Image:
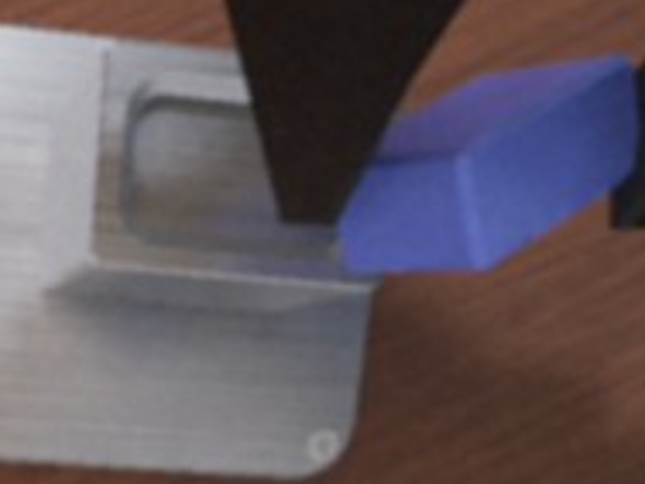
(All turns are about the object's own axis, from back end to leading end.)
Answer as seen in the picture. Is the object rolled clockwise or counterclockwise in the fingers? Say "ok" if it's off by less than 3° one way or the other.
Counterclockwise

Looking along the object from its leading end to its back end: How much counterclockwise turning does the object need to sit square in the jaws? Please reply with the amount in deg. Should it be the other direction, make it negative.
25

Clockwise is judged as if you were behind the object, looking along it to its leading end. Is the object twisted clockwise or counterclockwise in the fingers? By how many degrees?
25° counterclockwise

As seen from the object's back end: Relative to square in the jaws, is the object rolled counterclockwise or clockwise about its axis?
Counterclockwise
